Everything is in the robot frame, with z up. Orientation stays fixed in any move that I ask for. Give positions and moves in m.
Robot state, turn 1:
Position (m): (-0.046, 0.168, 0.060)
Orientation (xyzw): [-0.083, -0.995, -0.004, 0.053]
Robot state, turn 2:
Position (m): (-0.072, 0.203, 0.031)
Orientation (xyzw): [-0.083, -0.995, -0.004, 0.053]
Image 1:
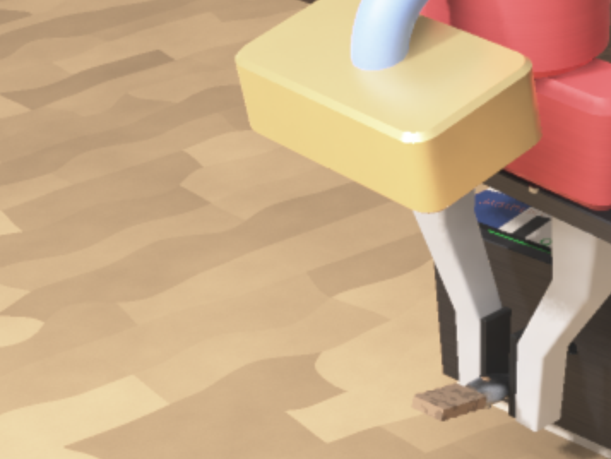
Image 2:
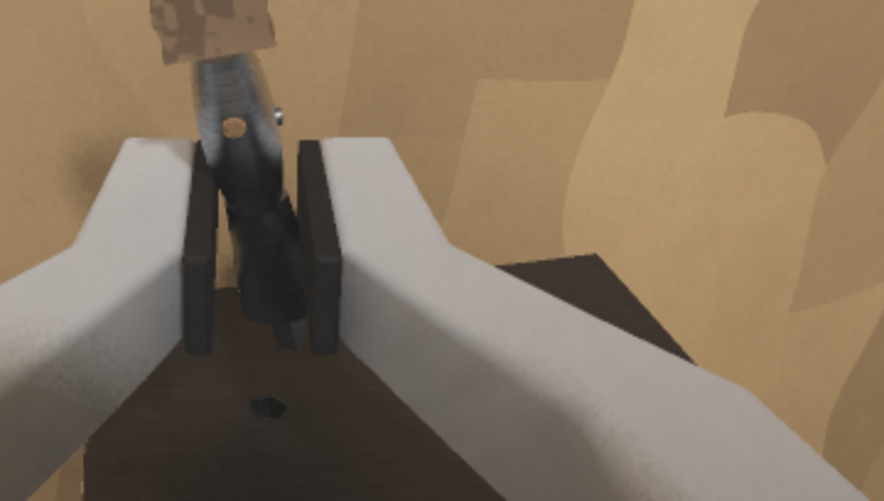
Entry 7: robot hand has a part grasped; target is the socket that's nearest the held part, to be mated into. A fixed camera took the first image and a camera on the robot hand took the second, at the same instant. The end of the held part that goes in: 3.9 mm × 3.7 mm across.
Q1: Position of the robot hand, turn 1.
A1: (-0.046, 0.168, 0.060)
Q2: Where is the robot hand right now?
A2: (-0.072, 0.203, 0.031)
